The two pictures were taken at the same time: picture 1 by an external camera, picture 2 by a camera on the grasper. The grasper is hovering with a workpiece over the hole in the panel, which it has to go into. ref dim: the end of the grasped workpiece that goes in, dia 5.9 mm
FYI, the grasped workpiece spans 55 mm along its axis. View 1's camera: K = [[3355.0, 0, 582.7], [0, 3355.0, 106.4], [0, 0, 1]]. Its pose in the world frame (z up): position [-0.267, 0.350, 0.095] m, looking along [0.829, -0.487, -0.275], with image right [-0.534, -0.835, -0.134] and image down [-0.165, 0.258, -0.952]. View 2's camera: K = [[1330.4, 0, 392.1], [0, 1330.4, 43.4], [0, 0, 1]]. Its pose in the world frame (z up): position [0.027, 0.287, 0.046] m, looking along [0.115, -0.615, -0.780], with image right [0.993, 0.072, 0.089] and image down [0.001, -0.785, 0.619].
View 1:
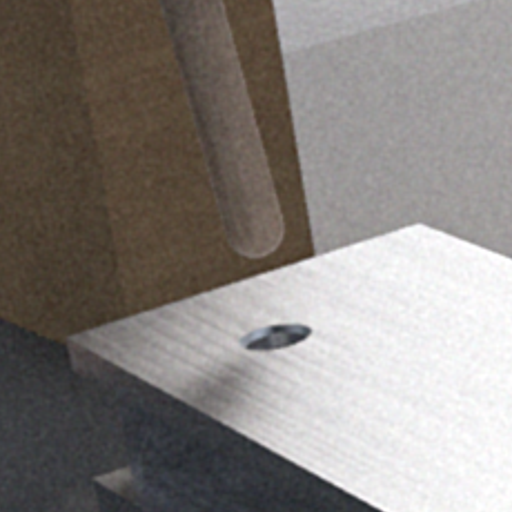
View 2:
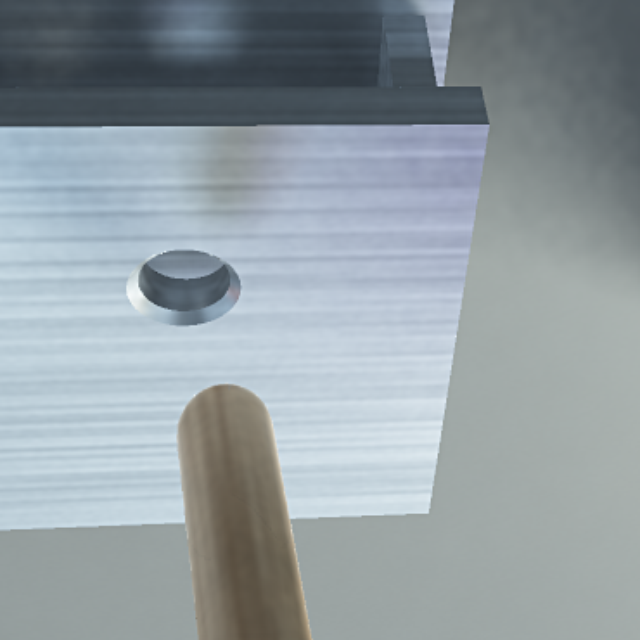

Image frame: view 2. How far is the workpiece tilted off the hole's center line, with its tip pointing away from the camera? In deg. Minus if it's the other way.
3
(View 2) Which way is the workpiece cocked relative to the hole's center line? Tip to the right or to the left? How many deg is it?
left, 7 degrees
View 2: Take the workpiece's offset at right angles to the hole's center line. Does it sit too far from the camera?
Yes.
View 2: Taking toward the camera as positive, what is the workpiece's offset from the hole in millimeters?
-1 mm
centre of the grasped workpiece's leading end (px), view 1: (262, 255)
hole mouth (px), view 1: (275, 337)
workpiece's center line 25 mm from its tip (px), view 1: (195, 16)
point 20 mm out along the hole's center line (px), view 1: (242, 147)
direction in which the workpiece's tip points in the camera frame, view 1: [0.25, 0.95, 0.20]
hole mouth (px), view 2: (184, 288)
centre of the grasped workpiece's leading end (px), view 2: (219, 396)
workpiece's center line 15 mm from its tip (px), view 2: (251, 613)
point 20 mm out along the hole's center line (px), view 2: (171, 567)
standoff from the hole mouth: 8 mm
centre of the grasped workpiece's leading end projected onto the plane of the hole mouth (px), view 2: (221, 300)
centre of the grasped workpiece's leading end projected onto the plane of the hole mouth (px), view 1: (274, 328)
